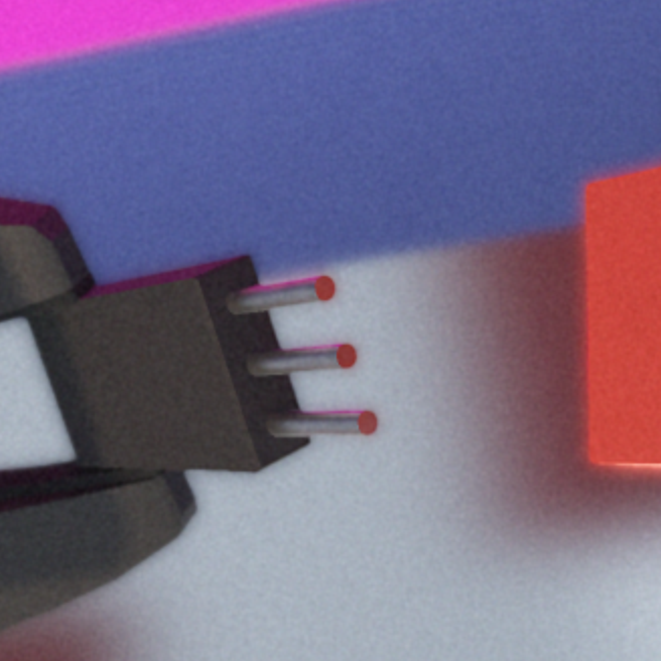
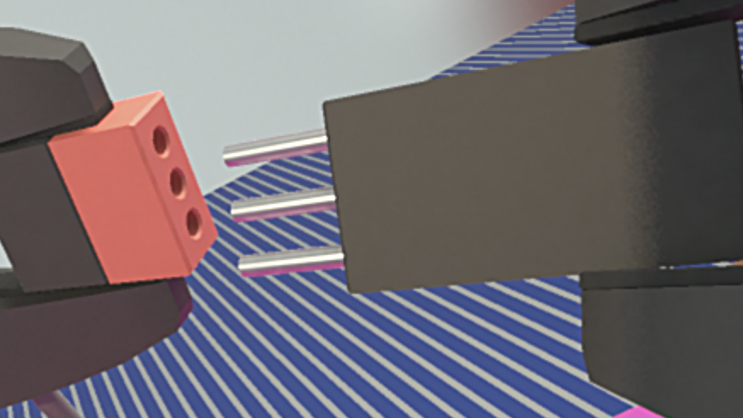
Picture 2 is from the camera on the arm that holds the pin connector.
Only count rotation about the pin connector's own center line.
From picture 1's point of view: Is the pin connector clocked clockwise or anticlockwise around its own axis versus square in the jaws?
Clockwise
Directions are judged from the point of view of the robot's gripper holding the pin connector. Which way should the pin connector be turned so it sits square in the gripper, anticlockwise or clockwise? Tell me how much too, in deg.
Clockwise, 10°
